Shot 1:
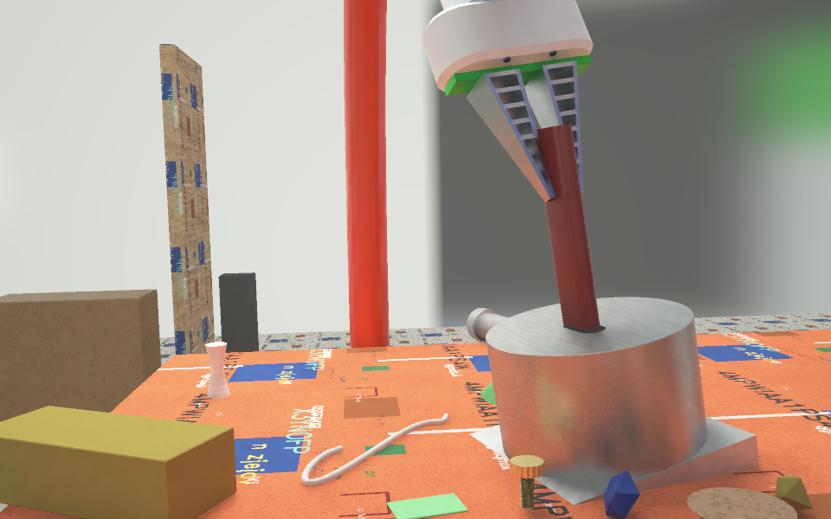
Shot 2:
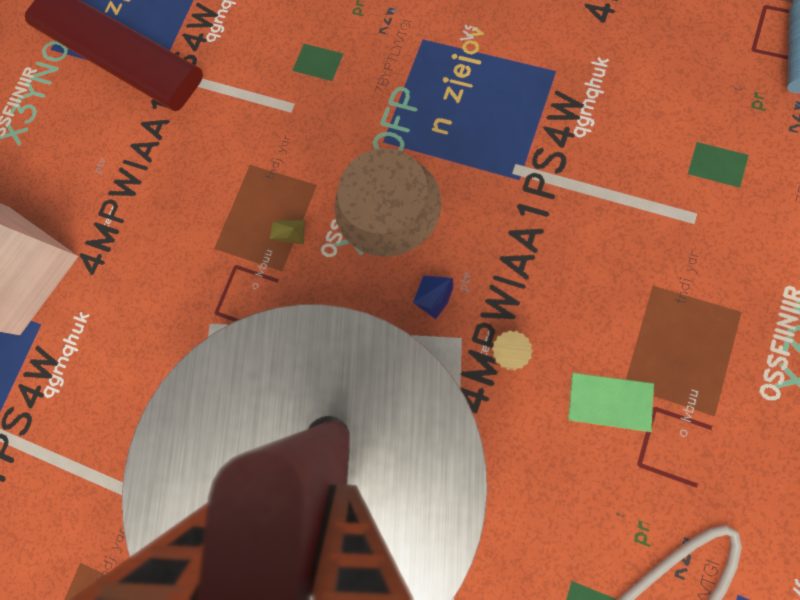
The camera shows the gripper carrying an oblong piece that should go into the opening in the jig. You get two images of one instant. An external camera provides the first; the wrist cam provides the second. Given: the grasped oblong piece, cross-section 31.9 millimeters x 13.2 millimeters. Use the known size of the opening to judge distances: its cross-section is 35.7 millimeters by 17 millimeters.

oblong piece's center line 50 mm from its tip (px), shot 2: x=314, y=485
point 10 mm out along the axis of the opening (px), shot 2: x=323, y=467

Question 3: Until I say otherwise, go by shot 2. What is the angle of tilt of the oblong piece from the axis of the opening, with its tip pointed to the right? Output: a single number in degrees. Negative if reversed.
0
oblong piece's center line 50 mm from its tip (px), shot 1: x=570, y=249
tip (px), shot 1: x=581, y=324
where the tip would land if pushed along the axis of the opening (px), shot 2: x=330, y=464
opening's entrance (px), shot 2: x=325, y=464
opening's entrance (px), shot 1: x=583, y=327

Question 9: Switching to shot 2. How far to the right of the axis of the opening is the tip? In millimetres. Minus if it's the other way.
1.8
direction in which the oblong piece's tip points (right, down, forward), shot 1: [0.17, 0.98, 0.14]
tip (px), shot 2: x=330, y=465
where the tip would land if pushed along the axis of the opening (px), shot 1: x=581, y=327
